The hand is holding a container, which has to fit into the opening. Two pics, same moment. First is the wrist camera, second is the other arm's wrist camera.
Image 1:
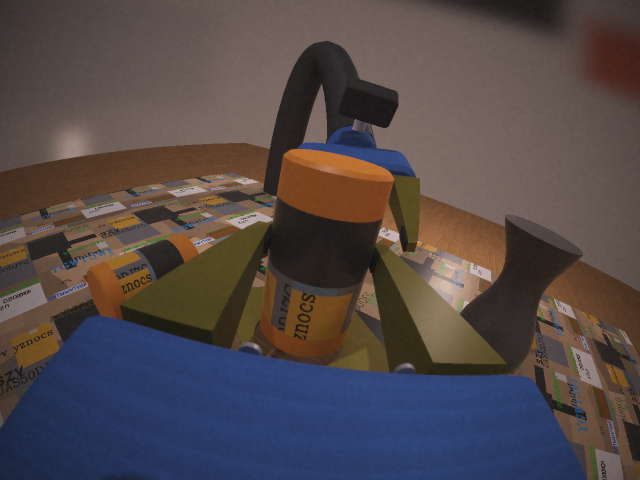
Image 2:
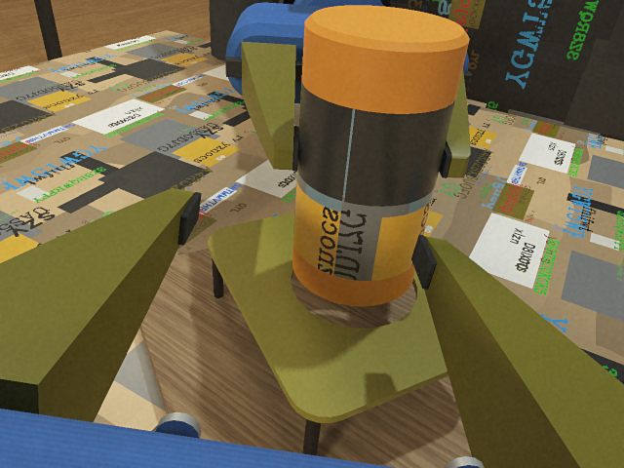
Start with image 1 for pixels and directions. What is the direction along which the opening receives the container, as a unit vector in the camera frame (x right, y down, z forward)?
[-0.20, 0.89, 0.40]
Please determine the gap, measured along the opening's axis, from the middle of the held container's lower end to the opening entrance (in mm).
7.4
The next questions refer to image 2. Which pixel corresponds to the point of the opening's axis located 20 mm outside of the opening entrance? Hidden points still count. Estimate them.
[360, 244]
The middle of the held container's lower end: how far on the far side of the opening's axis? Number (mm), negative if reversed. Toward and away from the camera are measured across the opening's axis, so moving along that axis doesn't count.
0.0
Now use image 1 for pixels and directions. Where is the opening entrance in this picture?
[298, 336]
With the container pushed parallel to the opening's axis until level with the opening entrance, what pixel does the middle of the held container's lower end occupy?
[301, 337]
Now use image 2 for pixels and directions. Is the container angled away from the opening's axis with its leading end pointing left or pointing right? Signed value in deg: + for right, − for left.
0.3
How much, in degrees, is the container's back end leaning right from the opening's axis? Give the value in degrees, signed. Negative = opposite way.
-0.3
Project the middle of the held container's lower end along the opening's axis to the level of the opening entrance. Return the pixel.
[350, 281]
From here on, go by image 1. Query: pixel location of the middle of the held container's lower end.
[303, 328]
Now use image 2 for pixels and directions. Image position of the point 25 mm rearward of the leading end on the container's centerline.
[359, 217]
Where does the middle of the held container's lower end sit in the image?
[352, 267]
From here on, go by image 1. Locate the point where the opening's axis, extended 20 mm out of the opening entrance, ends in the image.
[304, 310]
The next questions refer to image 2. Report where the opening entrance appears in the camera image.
[354, 281]
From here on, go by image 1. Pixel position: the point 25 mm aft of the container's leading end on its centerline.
[310, 293]
